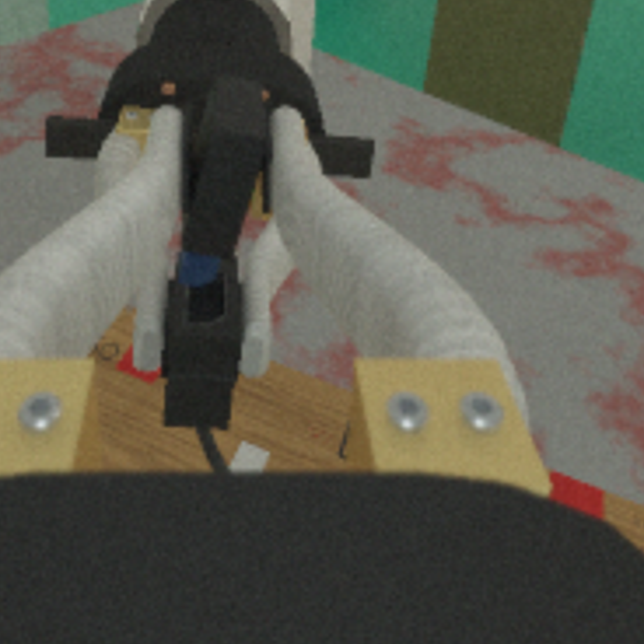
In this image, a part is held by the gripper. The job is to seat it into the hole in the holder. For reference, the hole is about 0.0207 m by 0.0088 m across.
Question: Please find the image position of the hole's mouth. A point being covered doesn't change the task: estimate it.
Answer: [205, 292]
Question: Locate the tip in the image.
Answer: [198, 254]
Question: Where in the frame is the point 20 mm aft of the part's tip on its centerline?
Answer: [217, 186]
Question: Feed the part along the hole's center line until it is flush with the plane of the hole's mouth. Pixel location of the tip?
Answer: [192, 316]
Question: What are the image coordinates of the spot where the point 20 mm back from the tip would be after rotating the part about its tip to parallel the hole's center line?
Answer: [204, 181]
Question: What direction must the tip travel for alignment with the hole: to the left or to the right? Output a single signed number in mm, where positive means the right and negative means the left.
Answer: 2.7
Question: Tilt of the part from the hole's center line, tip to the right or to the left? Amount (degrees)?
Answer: Left, 9°
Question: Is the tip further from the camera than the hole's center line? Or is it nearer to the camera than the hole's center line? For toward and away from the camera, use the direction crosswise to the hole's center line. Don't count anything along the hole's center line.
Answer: Nearer
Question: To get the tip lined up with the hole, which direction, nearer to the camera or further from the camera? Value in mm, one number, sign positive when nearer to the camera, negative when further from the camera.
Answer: -8.1
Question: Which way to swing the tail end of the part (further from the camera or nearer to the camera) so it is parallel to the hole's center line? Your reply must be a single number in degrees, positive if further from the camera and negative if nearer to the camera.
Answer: 3
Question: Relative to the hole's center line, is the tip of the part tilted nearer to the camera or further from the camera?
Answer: Further
